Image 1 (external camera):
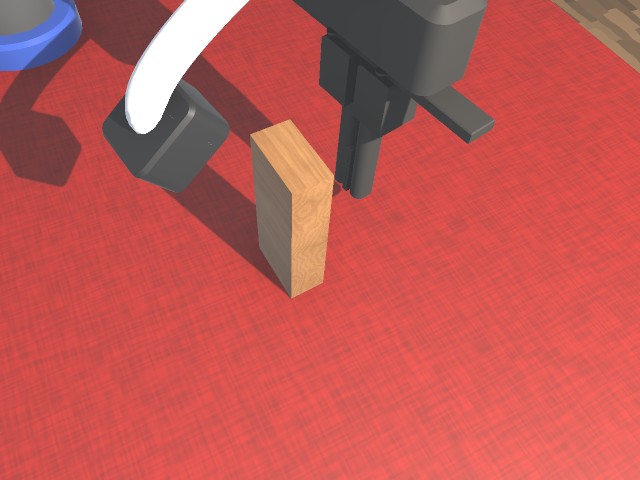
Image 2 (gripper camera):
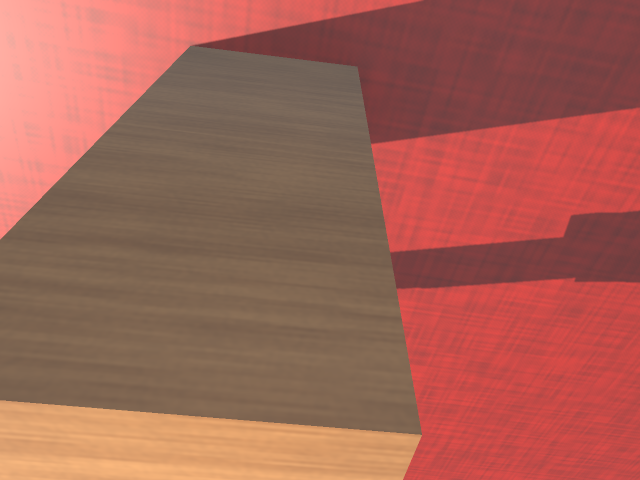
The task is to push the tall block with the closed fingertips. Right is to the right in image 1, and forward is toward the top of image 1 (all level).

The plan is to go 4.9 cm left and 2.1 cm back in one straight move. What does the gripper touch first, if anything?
The tall block
